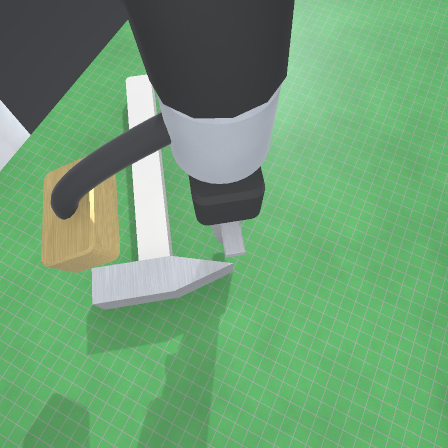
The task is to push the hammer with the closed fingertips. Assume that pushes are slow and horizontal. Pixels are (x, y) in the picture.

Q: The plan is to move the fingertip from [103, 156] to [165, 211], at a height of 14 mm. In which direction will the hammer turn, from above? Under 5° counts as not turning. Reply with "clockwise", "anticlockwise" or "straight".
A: clockwise
